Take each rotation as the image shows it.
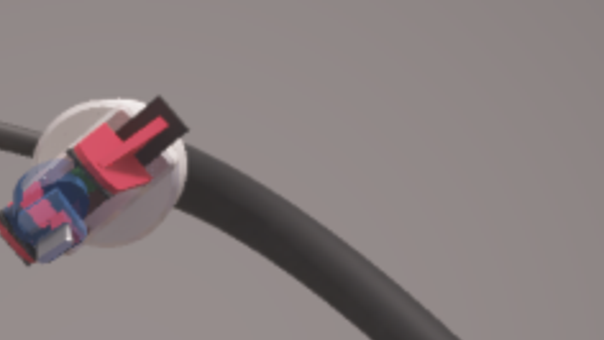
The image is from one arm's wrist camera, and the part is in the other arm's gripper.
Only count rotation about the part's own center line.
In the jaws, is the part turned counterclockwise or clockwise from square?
Clockwise
